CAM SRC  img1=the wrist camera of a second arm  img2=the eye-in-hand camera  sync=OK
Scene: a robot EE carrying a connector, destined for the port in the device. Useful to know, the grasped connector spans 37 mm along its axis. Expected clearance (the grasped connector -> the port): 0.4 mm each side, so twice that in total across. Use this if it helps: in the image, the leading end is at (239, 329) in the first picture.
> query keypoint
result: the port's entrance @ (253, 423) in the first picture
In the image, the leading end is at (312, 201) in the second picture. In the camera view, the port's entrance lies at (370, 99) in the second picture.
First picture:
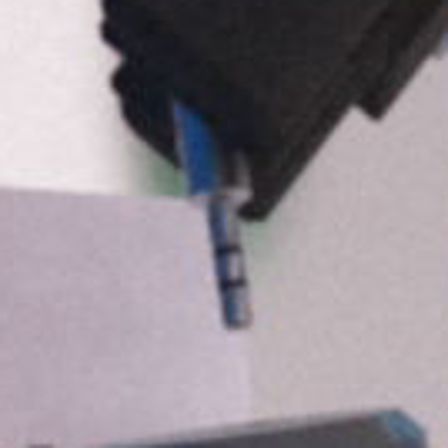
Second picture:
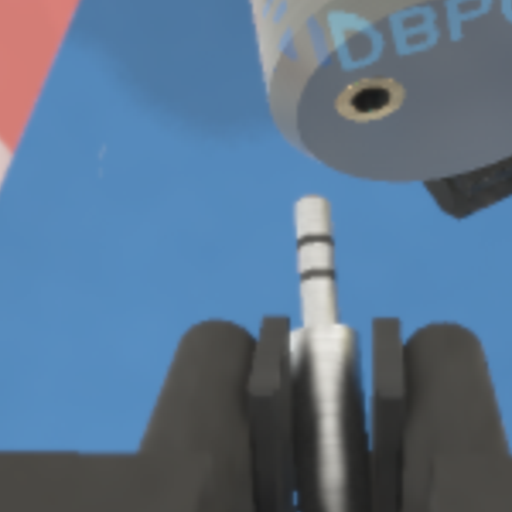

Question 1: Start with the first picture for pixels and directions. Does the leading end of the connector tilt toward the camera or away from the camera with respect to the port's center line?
Toward
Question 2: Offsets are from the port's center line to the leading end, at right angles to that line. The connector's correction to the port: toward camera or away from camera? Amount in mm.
Toward camera, 7.6 mm.
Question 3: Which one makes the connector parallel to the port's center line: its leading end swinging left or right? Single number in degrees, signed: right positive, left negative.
-1
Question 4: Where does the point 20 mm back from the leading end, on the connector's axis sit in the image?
(210, 141)
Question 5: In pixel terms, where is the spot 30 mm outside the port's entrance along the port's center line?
(213, 116)
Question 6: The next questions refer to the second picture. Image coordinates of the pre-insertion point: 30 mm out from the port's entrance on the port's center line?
(426, 381)
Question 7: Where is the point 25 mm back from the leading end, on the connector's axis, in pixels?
(331, 450)
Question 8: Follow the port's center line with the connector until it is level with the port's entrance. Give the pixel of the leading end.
(295, 108)
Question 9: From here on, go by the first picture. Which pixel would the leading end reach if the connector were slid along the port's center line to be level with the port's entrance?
(251, 421)
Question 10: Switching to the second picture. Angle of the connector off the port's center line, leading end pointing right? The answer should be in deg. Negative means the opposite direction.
+5
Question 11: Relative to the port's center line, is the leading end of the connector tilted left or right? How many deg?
Right, 5°
